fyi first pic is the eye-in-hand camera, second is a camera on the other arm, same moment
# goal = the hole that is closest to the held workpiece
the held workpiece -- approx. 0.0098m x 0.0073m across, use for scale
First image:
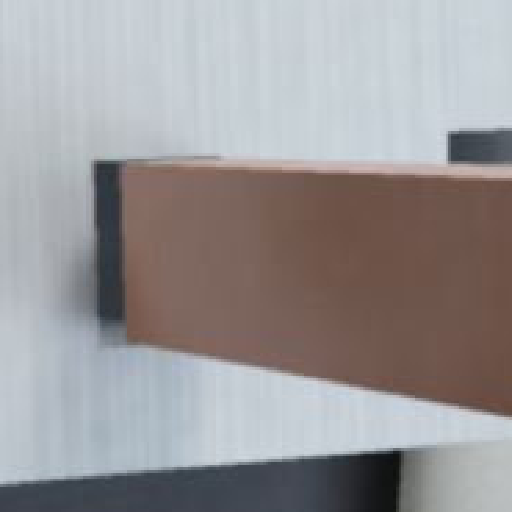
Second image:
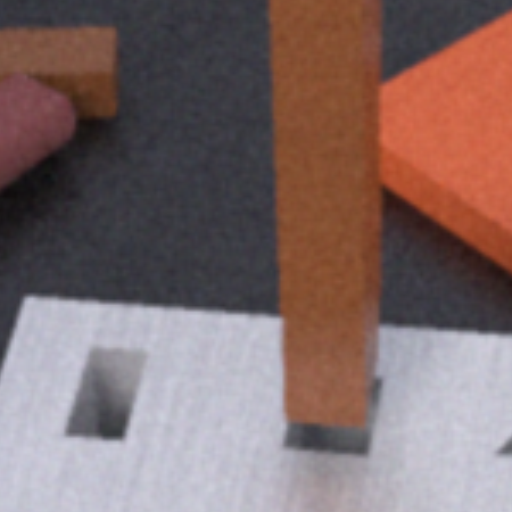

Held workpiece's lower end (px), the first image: (182, 248)
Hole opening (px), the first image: (161, 251)
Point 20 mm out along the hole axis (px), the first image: (311, 267)
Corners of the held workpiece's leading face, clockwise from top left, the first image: (118, 162), (239, 157), (244, 333), (123, 341)
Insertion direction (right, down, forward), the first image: [-0.41, 0.01, 0.91]
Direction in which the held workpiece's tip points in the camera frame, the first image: [-0.41, 0.00, 0.91]
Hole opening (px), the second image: (333, 412)
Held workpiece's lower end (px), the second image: (332, 389)
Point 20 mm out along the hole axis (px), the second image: (330, 244)
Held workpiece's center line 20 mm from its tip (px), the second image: (329, 217)
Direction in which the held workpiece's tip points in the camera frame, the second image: [0.05, 0.66, 0.75]
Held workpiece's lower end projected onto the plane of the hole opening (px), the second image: (333, 414)
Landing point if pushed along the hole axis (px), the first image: (160, 246)

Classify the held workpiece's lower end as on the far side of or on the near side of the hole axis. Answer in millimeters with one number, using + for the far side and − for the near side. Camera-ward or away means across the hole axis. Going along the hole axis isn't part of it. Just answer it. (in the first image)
0.0

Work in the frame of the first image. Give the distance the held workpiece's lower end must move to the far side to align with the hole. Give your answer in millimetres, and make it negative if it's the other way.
0.0
